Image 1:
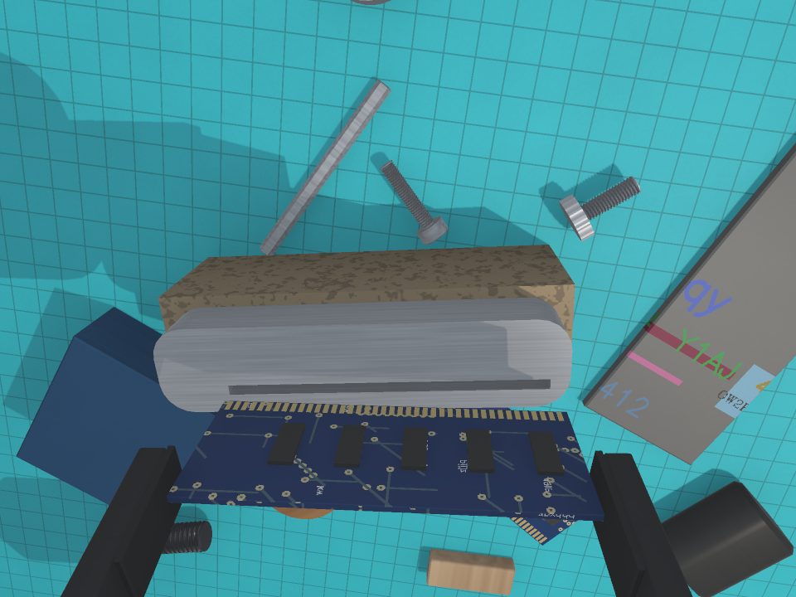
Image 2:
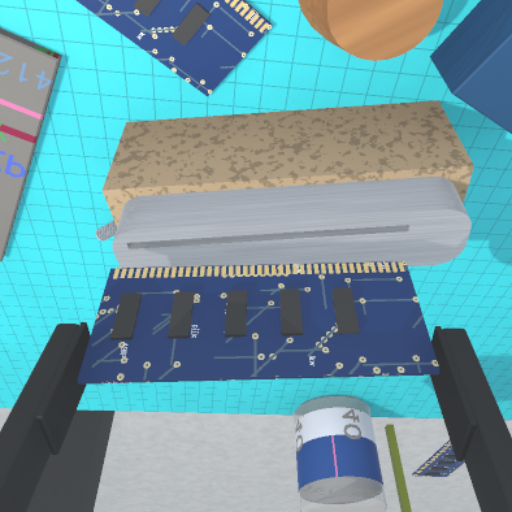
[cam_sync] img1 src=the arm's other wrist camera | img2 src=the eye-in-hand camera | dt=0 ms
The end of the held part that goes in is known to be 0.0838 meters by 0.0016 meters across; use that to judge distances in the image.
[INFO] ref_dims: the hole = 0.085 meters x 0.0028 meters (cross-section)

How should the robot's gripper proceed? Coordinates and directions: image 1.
Twist the held part 3.3° counterclockwise, as seen from its back end. Move the held part 2.5 mm left and 0.7 mm away from the camera. Then guide it straight in.
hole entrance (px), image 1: (386, 387)
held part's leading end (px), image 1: (393, 408)
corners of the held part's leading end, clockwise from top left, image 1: (232, 400), (558, 411), (557, 416), (233, 405)
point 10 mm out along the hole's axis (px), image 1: (382, 407)
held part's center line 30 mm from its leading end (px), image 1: (382, 494)
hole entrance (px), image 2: (267, 237)
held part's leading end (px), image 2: (259, 266)
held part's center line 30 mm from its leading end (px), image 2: (259, 361)
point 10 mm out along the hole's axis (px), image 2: (268, 262)
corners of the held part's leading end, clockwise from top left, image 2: (117, 267), (398, 261), (398, 264), (119, 271)
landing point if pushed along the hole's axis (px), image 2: (258, 238)
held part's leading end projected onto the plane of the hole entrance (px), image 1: (395, 386)
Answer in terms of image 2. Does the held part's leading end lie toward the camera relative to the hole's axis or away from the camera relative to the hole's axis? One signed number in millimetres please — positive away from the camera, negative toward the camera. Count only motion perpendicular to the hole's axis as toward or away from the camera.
0.4
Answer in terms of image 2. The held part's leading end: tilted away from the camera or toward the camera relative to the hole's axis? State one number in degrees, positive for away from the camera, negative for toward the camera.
1.5
